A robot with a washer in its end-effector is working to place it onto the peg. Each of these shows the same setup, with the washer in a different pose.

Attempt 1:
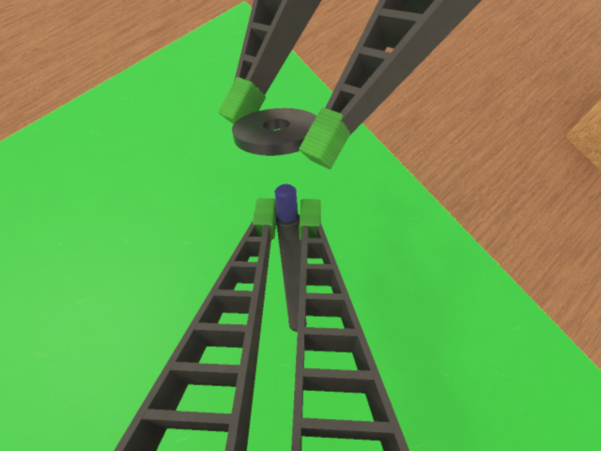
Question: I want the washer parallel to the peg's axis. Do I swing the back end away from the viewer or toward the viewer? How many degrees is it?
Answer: 0°
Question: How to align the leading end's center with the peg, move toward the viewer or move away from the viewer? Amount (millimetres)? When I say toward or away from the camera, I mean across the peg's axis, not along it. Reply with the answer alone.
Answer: Away, 1 mm
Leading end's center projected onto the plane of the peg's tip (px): [282, 189]

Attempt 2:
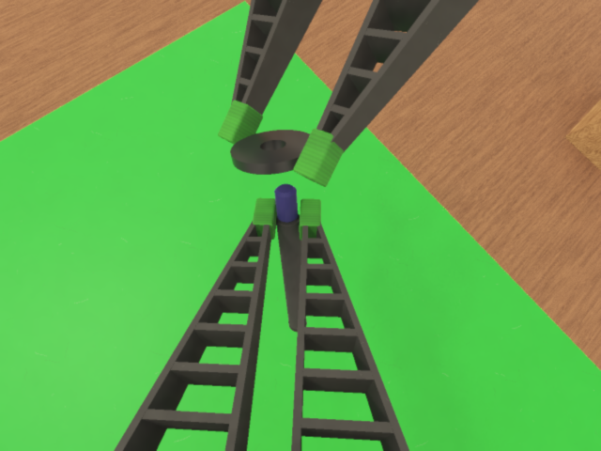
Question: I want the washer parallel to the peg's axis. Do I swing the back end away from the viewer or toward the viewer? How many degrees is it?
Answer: Toward, 5°
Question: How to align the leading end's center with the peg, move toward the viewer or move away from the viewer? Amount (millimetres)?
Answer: Away, 2 mm
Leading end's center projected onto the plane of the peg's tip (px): [278, 191]

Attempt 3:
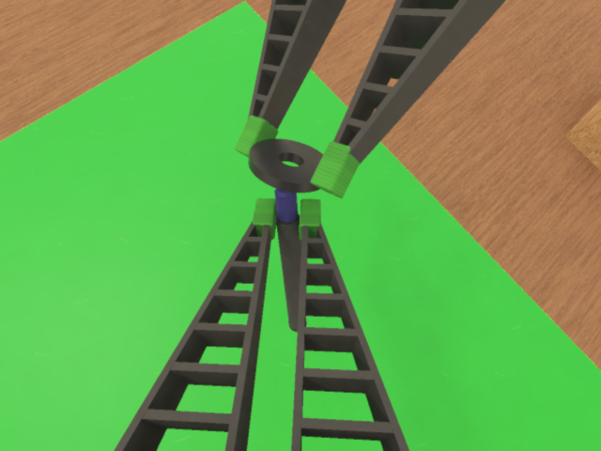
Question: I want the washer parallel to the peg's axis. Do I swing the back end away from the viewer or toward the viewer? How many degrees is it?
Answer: Away, 1°
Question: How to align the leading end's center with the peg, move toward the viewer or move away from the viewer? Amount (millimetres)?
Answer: Away, 4 mm
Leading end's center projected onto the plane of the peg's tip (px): [291, 192]

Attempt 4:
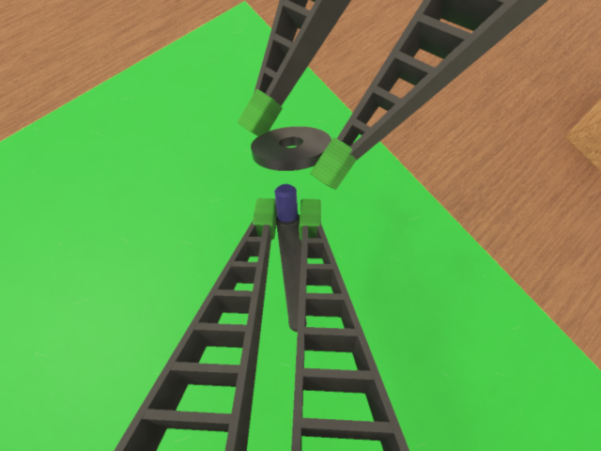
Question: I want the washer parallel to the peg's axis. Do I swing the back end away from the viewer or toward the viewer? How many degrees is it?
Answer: Toward, 2°
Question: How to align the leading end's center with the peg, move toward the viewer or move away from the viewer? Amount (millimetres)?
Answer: Toward, 6 mm
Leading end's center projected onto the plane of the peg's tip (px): [293, 181]

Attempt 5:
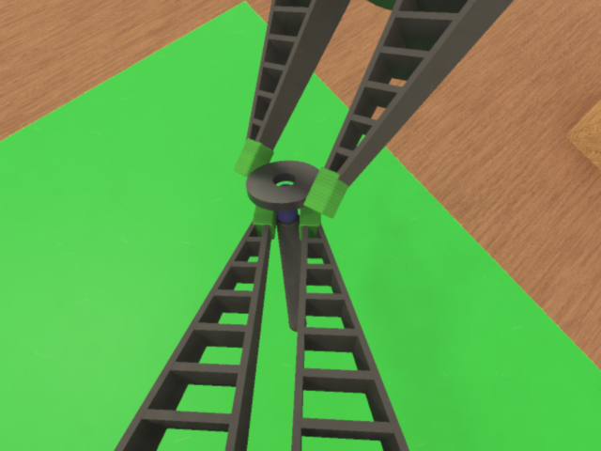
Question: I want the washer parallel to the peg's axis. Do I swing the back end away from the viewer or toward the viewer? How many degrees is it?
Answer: 0°
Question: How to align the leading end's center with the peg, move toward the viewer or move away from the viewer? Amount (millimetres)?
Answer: 0 mm
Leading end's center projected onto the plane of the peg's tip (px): [285, 188]

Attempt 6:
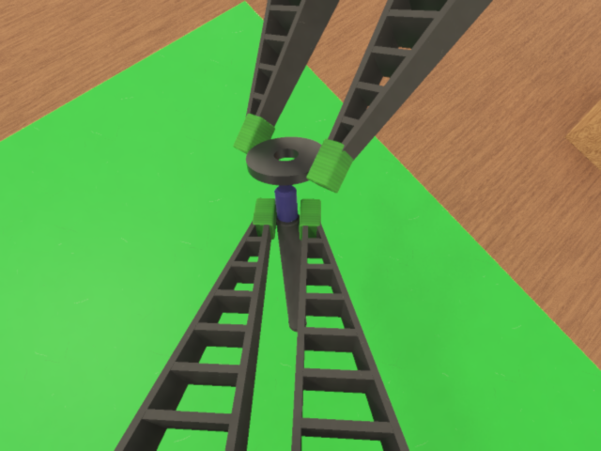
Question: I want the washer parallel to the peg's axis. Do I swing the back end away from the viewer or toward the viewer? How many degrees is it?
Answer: 0°
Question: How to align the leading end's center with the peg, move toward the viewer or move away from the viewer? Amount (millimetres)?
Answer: Toward, 2 mm
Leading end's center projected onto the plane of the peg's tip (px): [288, 185]

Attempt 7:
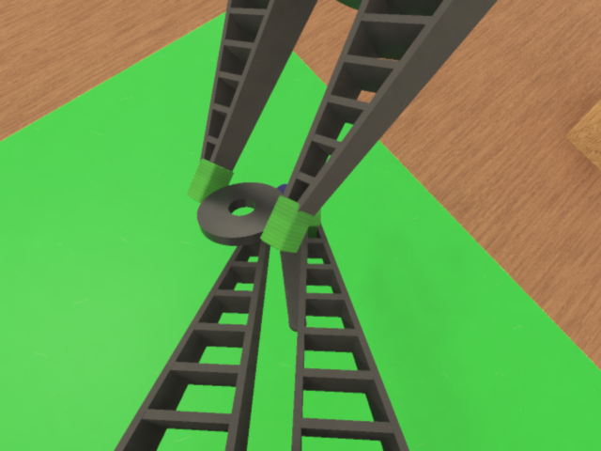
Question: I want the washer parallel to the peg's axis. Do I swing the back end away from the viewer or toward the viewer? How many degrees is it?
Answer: 0°
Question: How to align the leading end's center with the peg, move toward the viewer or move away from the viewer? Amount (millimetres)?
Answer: Away, 20 mm
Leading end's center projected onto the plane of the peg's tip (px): [244, 220]
